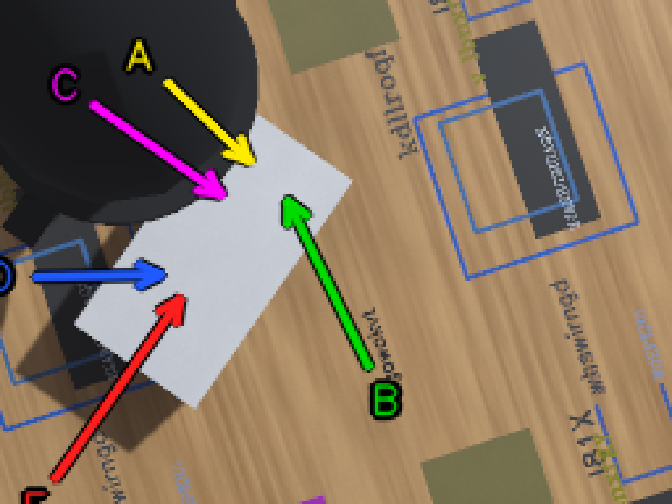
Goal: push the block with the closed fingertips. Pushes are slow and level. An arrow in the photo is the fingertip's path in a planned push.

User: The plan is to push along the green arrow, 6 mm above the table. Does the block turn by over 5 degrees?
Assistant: Yes

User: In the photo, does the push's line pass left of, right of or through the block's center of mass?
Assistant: Right of it

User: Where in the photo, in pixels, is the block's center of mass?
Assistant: [212, 249]

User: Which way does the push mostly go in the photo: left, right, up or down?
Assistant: up
